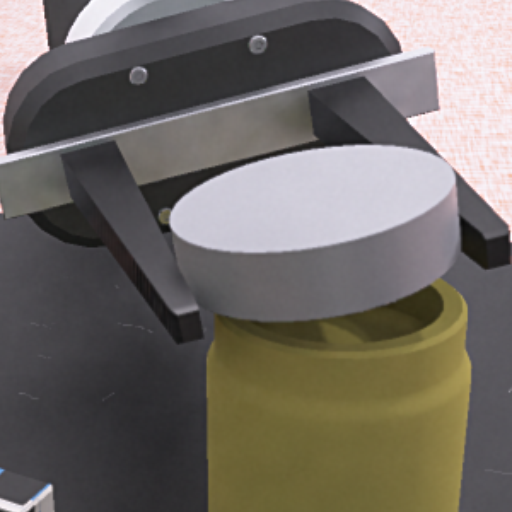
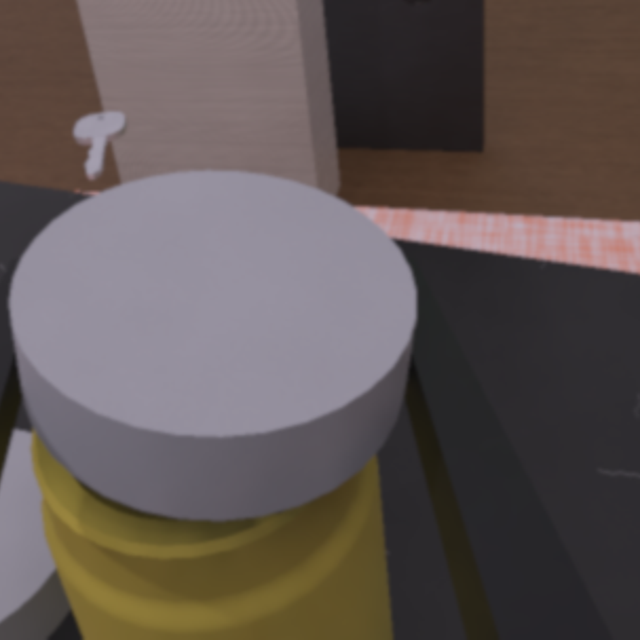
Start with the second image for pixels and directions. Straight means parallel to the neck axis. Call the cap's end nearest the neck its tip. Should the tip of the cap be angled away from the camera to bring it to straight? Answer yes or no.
no
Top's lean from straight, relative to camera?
3° toward the camera.
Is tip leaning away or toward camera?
away
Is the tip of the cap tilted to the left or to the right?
The tip is tilted to the left.
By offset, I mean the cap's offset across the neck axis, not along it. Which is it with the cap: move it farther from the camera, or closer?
Move it farther from the camera, 1.1 mm.
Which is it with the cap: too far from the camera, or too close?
Too close to the camera, 1.1 mm.
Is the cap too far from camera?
No
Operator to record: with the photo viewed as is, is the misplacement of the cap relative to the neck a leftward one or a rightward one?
Rightward
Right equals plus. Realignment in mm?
-4.5 mm
